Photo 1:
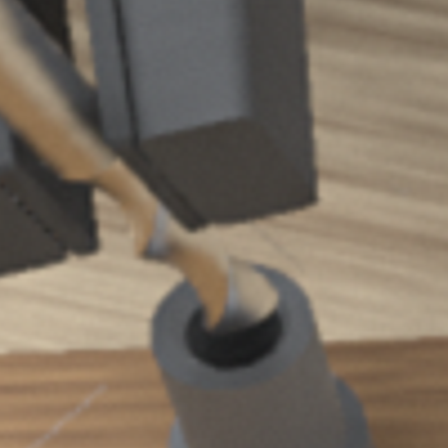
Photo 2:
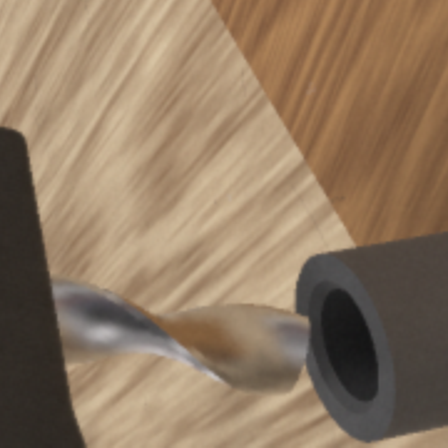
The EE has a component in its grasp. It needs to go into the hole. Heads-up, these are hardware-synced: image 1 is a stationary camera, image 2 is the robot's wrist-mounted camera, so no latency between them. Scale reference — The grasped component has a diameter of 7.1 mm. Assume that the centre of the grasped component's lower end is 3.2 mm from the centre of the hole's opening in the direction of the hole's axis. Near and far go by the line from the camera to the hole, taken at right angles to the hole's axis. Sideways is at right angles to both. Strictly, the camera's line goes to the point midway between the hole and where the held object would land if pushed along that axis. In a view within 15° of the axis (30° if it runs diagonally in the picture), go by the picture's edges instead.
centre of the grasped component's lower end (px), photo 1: (242, 311)
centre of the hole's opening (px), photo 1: (231, 325)
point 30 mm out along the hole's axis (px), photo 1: (162, 115)
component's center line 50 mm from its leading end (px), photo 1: (25, 79)
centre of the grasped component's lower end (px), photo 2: (296, 355)
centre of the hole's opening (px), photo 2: (341, 346)
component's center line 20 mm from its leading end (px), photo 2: (61, 320)
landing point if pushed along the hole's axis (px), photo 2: (331, 348)
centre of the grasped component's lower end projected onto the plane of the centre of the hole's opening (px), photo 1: (249, 332)
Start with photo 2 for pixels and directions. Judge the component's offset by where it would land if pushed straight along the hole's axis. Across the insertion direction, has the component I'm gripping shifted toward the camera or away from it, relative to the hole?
It has shifted away from the camera.
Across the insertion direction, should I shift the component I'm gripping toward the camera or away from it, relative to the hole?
I should shift it toward the camera.
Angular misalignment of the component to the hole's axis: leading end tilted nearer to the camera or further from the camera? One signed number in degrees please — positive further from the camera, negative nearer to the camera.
0
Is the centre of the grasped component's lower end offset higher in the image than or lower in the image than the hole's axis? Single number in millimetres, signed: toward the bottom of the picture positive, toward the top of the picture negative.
0.0
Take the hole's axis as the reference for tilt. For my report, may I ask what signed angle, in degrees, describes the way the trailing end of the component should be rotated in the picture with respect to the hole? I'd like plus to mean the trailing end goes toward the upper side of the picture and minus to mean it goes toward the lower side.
-17°
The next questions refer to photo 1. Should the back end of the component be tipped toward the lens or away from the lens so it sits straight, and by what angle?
Away from the lens, 12°
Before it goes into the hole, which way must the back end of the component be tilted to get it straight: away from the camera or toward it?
The back end must be tilted 12° away from the camera.
